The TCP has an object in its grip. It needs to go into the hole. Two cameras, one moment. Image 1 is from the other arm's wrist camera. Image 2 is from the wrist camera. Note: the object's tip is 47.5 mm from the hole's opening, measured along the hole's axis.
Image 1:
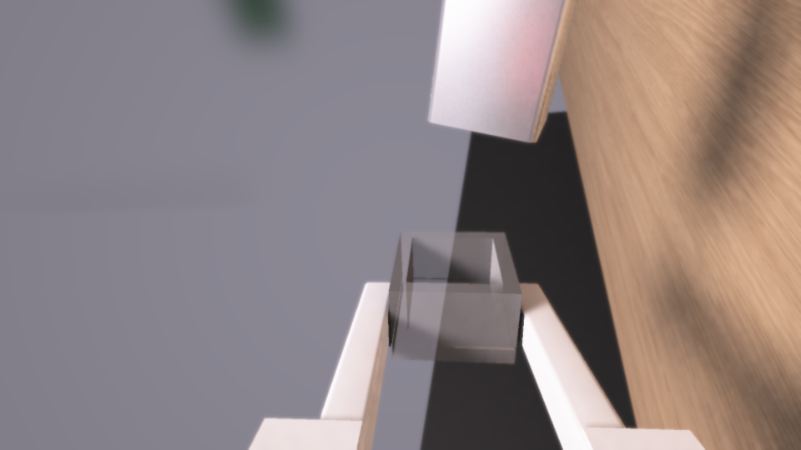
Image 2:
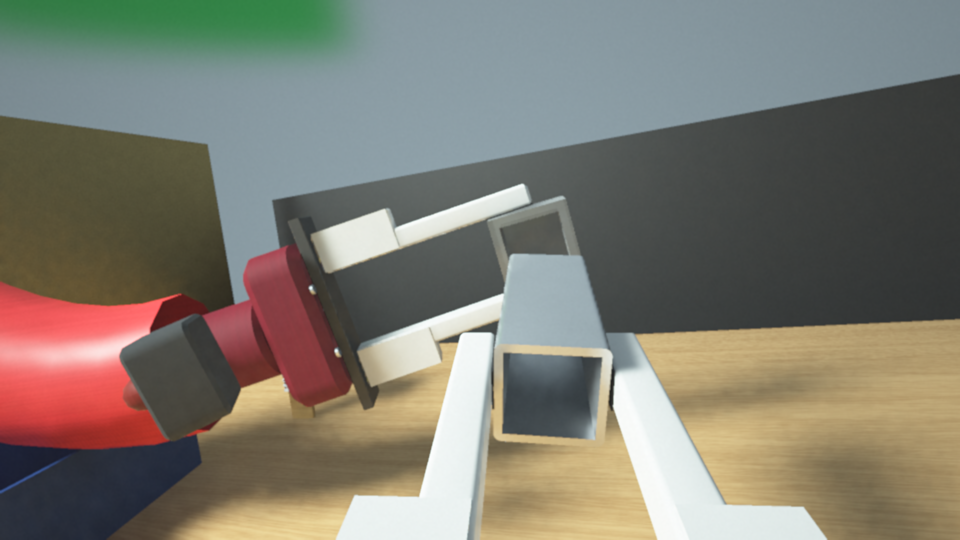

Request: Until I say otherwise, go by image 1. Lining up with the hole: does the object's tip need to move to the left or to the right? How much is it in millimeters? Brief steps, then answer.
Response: Tip at (490, 119), hole at (453, 258)
Gap along the axis ≈ 47.5 mm
Pushed straight in, it lands at (482, 258)
Its miss has a component of 29.1 px to the right
Scale that way ≈ 2.93 px/mm
Offset = 29.1 / 2.93 = 9.9 mm
Answer: left, 9.9 mm
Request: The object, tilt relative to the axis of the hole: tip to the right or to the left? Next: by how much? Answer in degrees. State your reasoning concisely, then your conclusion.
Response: Tip at (490, 119)
20 mm back along its center line: (504, 47)
If it were straight, that would be at (494, 46)
The difference has a component of 10.1 px to the right
At about 3.76 px/mm, that's 10.1 / 3.76 = 2.7 mm
Its back end leans asin(2.7 / 20) = 8° that way, so its tip points to the left
Answer: left, 8°
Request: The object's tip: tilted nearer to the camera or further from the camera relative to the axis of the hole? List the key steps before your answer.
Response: If it were straight, the object would be seen about 78° from end-on
It's seen about 76° from end-on
Its back end leans 78 - 76 = 2° nearer to the camera, so its tip points further from the camera
Answer: further
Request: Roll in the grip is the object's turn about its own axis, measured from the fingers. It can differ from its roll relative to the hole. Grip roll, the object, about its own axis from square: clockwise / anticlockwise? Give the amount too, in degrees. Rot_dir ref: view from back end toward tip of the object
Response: clockwise, 2°
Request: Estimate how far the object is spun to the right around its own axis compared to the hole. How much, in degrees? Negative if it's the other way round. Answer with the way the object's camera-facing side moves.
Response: -17
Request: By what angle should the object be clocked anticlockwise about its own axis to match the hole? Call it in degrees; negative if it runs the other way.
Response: 17
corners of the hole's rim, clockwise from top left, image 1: (412, 237), (492, 238), (503, 284), (405, 282)
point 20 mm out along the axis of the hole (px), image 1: (454, 205)
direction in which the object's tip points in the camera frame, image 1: [-0.09, 0.87, 0.49]
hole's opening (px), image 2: (536, 248)
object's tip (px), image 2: (545, 289)
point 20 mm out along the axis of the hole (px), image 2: (537, 255)
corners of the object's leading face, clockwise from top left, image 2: (509, 253), (585, 255), (580, 324), (508, 321)
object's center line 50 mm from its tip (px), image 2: (548, 347)
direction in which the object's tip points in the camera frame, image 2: [0.11, -0.33, 0.94]
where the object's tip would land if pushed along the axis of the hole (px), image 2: (542, 267)
